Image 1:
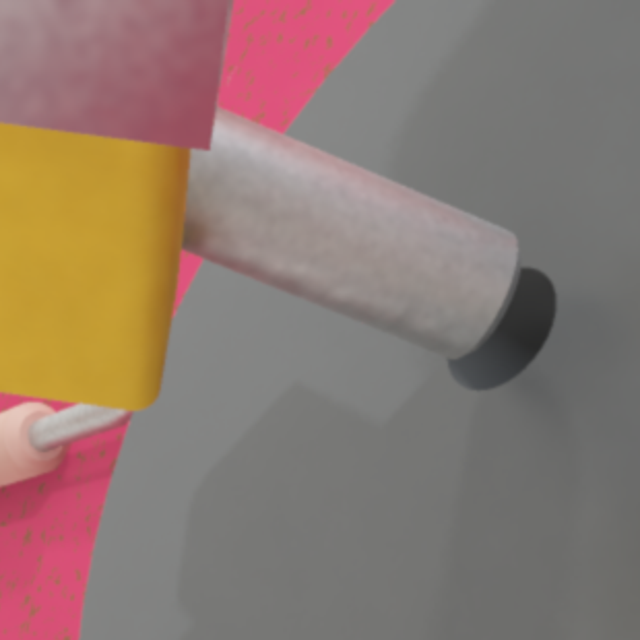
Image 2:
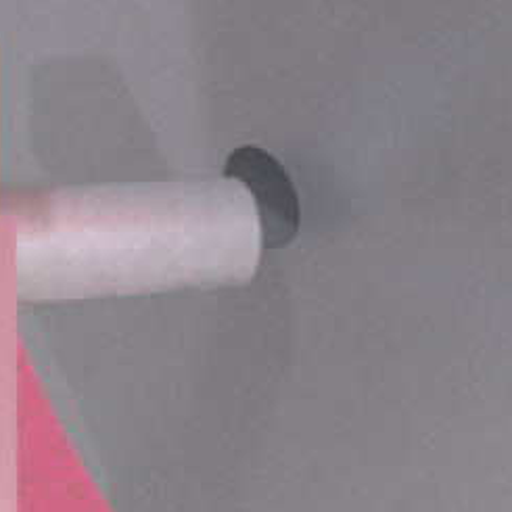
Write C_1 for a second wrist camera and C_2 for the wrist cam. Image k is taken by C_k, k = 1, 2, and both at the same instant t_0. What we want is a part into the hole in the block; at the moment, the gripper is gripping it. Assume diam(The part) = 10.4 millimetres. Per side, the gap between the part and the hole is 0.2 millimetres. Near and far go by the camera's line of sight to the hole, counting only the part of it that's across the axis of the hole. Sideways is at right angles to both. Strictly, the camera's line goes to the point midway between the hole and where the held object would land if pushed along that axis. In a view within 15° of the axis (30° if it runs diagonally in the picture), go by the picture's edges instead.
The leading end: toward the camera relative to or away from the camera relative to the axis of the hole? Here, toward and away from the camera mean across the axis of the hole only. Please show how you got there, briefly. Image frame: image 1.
Image 1: leading end at [487, 299], hole at [499, 328]
Image 2: leading end at [242, 231], hole at [260, 197]
Let g be the gap along the axis, d the offset away from image 1's camera, and s the offset downward in image 1
s ≈ -1.4 mm
In image 1 it looks 2.0 mm out along the axis: 0.76 g + 0.64 d + 0.01 s = 2.0
In image 2 it looks 2.3 mm across the axis (down is positive): -1.0 d - 0.03 s = 2.3
Solving: g = 4.6 mm, d = -2.3 mm
Answer: Toward

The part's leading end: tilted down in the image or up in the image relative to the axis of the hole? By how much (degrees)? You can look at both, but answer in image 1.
Up, 9 degrees

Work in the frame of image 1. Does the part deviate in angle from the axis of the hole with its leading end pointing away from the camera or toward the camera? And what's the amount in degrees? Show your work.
If it were straight, the part would be seen about 51° from end-on
It's seen about 70° from end-on
Its tail end leans 70 - 51 = 19° away from the camera, so its leading end points toward the camera
Answer: Toward, 19 degrees
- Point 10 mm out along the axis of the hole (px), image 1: [412, 274]
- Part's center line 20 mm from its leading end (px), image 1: [248, 199]
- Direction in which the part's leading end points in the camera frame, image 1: [0.93, 0.35, 0.14]
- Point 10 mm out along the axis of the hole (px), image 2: [181, 231]
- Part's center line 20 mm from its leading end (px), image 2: [43, 244]
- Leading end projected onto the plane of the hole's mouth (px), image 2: [277, 215]
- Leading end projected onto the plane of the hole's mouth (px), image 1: [525, 324]

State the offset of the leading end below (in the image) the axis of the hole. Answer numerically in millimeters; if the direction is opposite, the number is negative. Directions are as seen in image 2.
2.3
